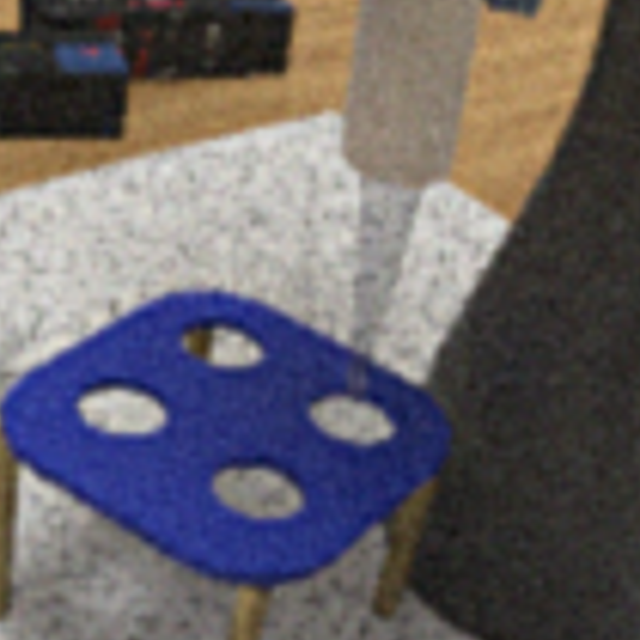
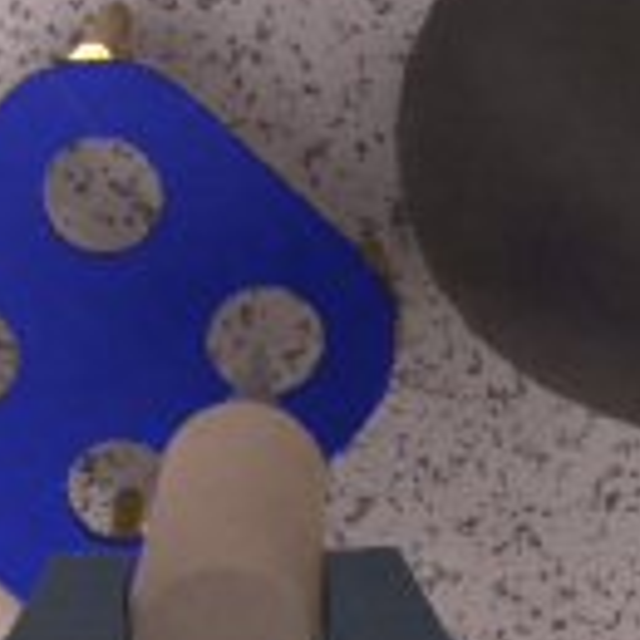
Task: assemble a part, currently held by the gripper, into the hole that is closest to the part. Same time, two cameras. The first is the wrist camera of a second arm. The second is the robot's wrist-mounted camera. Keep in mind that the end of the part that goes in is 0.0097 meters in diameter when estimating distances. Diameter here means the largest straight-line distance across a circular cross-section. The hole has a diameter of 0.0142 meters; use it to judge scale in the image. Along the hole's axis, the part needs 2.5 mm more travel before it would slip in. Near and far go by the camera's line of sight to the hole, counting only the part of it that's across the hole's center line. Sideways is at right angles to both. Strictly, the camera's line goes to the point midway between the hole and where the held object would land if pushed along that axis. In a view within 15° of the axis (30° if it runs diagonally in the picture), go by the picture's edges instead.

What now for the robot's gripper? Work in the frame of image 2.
Tilt the part's tail end 2.4 degrees right, pivoting on its leading end. Then push it straight in.
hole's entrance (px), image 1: x=353, y=414
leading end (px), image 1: x=352, y=402
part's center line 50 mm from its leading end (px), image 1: x=402, y=117
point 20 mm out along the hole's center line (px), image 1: x=378, y=309
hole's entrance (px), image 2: x=265, y=344
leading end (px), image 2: x=259, y=353
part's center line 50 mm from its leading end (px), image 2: x=240, y=503
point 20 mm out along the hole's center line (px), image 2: x=266, y=395
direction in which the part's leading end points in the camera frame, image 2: [0.06, -0.39, 0.92]
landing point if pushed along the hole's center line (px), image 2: x=259, y=347
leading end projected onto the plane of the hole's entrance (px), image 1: x=349, y=415
